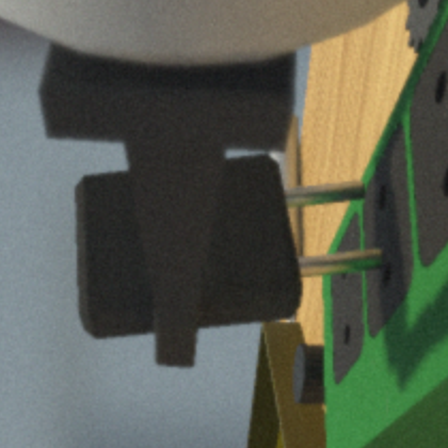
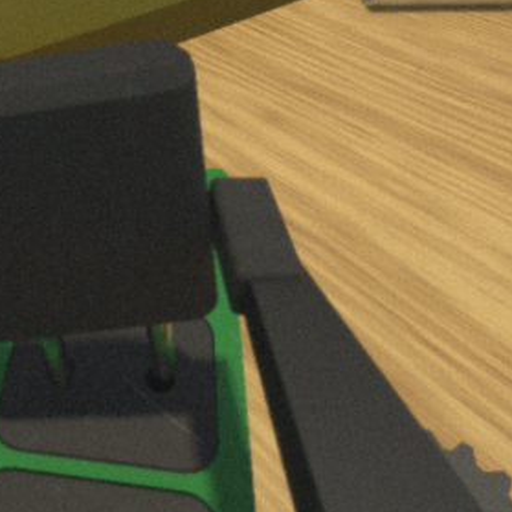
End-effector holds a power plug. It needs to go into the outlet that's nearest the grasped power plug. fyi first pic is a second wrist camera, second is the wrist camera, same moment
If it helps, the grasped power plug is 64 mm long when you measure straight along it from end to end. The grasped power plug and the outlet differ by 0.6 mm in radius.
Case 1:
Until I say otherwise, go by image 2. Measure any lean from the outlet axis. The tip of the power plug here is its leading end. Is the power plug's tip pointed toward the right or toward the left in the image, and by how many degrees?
Toward the right, 7°

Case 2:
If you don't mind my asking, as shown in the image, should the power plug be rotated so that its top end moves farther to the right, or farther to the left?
Its top end should move 7° farther to the right.

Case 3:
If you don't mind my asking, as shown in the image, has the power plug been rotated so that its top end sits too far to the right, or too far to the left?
Its top end sits 7° too far to the left.

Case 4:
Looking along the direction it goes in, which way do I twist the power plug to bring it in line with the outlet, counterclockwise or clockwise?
Twist it 9° clockwise.

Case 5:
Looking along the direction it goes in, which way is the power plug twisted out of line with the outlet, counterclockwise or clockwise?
It's twisted 9° counterclockwise out of line.

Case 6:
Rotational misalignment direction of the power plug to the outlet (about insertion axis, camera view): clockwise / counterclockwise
counterclockwise

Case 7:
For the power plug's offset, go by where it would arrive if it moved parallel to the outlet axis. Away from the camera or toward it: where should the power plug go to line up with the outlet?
Away from it

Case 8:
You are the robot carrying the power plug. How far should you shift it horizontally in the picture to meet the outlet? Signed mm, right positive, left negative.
-0.9 mm

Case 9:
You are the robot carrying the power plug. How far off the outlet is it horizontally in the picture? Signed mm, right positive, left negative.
+0.9 mm

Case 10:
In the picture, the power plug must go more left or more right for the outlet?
More left

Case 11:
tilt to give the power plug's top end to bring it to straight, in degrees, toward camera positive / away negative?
+4°

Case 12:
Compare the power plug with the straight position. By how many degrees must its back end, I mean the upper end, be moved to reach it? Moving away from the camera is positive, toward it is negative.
-4°

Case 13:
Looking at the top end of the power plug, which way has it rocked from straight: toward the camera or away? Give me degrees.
Away from the camera, 4°
